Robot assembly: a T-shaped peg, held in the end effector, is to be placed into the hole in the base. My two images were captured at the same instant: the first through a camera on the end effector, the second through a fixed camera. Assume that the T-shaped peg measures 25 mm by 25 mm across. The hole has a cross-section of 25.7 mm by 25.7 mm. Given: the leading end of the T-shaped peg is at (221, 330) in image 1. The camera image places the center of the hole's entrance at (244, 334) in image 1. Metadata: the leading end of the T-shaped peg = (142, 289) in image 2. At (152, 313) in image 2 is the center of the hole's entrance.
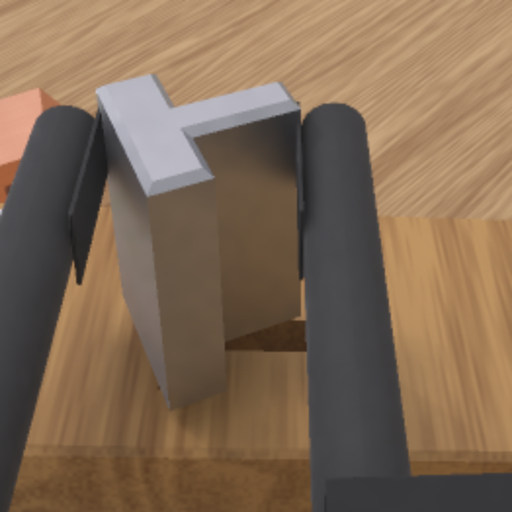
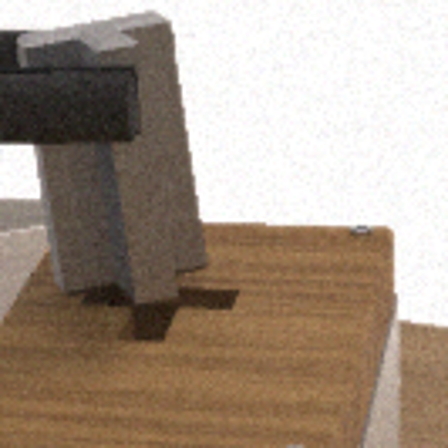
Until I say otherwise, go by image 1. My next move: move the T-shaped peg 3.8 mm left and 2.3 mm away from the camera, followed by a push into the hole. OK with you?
Not yet. That move goes the wrong way. Swing the T-shaped peg's tail end 4 degrees right and 8 degrees away from the camera, pivoting on its leading end. Roll it 23 degrees clockwise, as seen from its tail end. Move the T-shaped peg 3.8 mm right and 2.3 mm away from the camera. Then guide it straight in.
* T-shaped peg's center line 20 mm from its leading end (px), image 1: (215, 239)
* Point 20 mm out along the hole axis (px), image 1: (248, 234)
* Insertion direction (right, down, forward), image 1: [-0.08, 0.89, 0.45]
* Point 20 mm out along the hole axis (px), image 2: (148, 198)
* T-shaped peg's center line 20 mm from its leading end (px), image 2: (124, 174)
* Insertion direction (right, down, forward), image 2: [0.04, 0.96, 0.27]
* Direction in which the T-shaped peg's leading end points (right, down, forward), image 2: [0.16, 0.97, 0.18]
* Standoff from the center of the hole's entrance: 2.8 mm
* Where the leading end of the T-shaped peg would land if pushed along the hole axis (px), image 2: (142, 305)
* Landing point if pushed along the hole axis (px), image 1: (220, 343)
